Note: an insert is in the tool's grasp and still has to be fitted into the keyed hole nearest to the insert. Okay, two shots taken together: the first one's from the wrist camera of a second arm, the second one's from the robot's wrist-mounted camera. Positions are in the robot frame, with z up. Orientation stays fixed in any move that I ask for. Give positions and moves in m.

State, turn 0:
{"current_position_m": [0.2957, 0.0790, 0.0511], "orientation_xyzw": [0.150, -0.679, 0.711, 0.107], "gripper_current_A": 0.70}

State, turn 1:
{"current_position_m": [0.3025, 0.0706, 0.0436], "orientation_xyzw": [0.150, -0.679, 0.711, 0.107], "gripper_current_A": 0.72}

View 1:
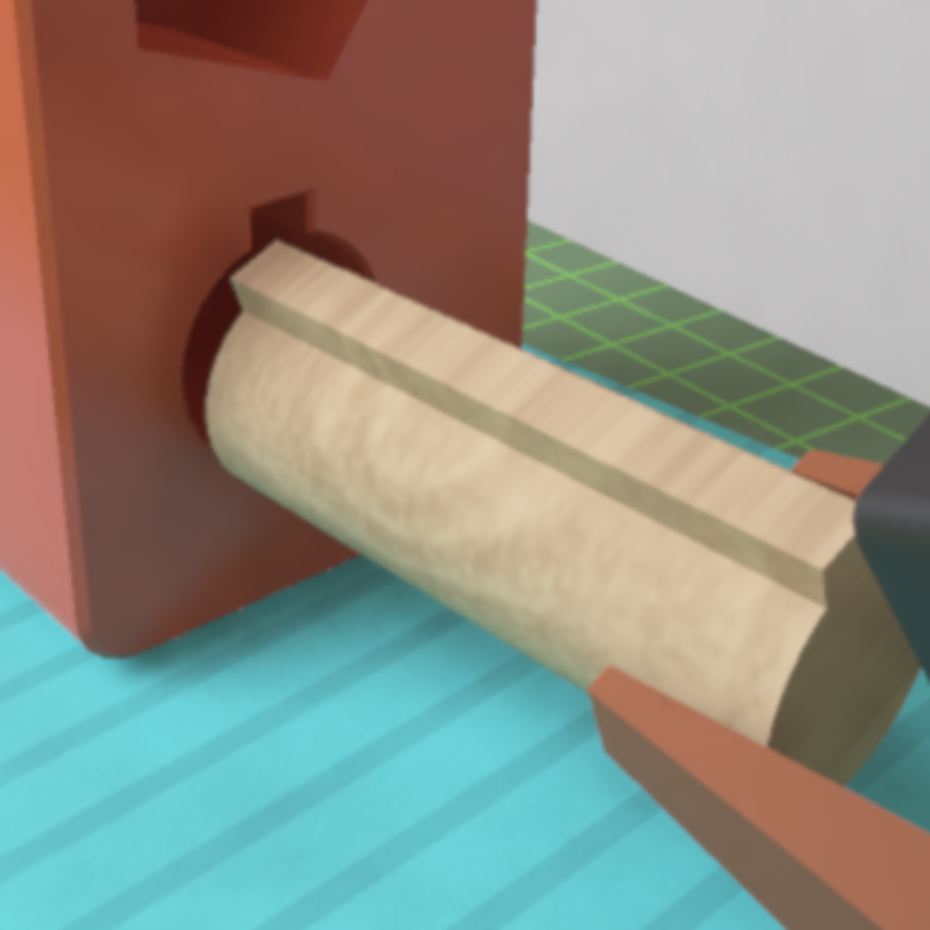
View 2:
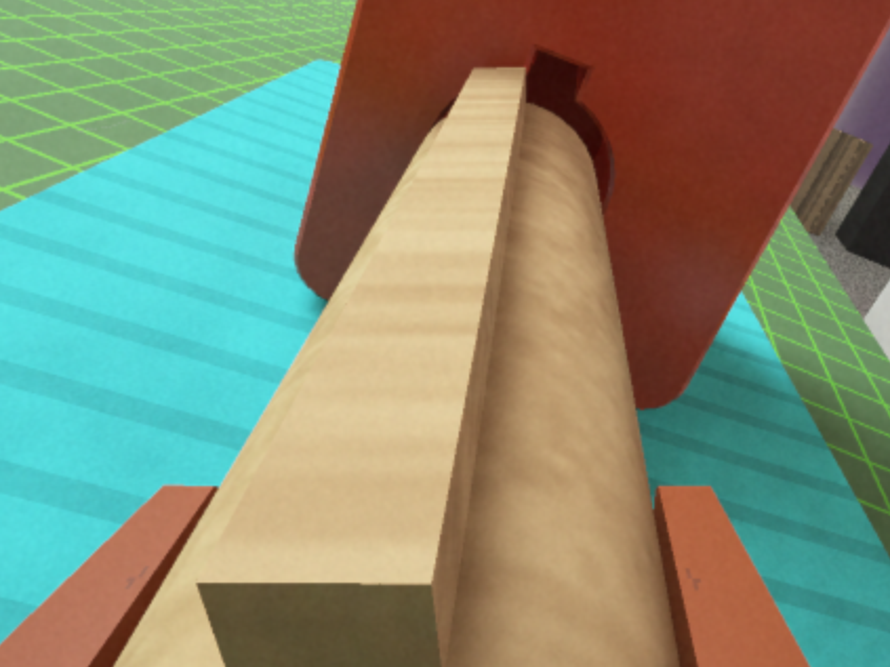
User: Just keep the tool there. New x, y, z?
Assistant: [0.3025, 0.0706, 0.0436]
